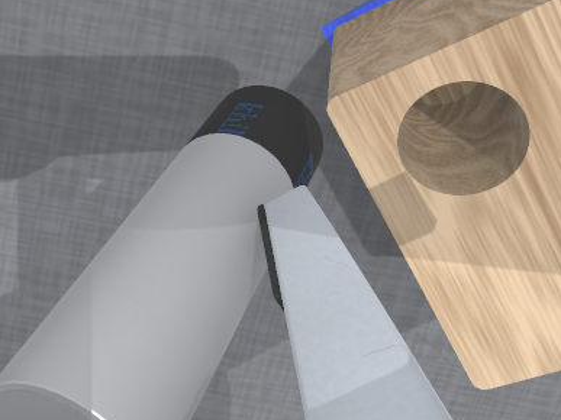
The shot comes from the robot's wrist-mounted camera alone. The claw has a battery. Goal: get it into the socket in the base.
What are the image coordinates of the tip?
(267, 136)

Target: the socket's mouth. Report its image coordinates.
(462, 140)

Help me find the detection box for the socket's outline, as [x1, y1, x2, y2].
[397, 81, 529, 195]

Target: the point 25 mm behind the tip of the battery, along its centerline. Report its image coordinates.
(216, 214)

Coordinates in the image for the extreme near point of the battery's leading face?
(260, 84)

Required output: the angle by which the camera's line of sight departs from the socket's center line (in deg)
26

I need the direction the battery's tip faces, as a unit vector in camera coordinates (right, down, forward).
[0.39, -0.48, 0.78]

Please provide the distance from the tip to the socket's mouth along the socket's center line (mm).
9.9

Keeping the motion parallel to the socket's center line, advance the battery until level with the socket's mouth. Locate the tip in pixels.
(272, 115)

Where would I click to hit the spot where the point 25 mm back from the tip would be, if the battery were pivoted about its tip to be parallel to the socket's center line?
(249, 204)

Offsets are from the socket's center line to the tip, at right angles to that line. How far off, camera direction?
6.6 mm too close to the camera.

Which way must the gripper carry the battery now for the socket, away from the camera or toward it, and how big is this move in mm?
Away from the camera, 6.6 mm.

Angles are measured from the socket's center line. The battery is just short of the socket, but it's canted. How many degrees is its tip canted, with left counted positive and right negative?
-13°

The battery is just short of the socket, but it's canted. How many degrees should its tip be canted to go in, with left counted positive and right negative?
+13°

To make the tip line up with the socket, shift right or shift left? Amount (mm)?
35.0 mm right

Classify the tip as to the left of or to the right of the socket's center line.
left

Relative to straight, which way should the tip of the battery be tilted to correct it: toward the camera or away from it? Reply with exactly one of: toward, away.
away

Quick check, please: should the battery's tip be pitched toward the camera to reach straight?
No
